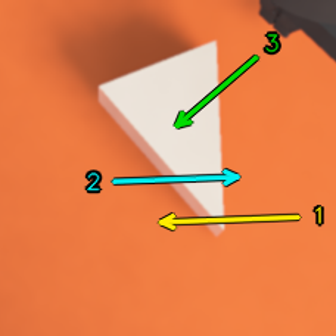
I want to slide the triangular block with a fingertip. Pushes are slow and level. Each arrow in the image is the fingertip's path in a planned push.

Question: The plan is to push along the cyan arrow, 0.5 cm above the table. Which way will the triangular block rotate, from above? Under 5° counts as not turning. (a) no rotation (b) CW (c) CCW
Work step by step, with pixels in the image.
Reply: The push goes from [114, 181] to [237, 177].
In the image, it goes mostly right.
The center of mass is at [177, 125]. Projected to the push's height, it's at [175, 130].
The push's line passes below the center of mass.
Pushing right, below the center of mass, turns it counterclockwise.
Answer: c
